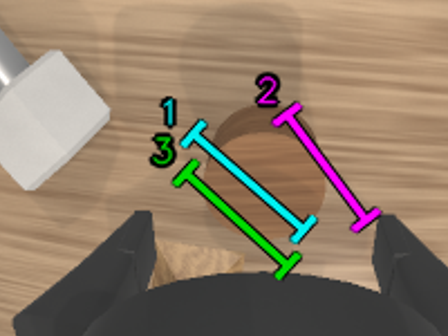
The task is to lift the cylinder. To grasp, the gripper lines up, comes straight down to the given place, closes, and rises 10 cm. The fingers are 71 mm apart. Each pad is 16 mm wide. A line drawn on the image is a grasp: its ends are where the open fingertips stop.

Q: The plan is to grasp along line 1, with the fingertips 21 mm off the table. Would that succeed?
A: Yes.
